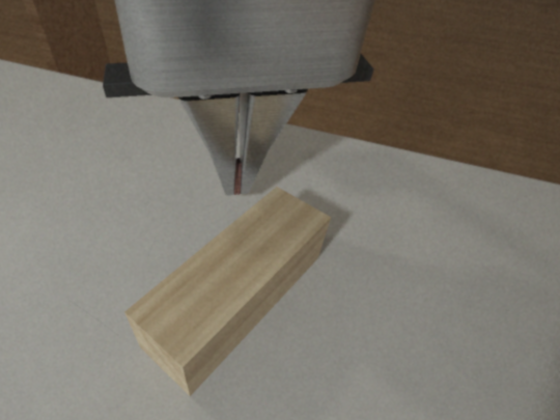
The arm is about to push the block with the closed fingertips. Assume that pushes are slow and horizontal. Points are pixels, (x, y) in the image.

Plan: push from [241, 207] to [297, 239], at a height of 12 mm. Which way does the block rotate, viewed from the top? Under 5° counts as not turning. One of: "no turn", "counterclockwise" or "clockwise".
clockwise
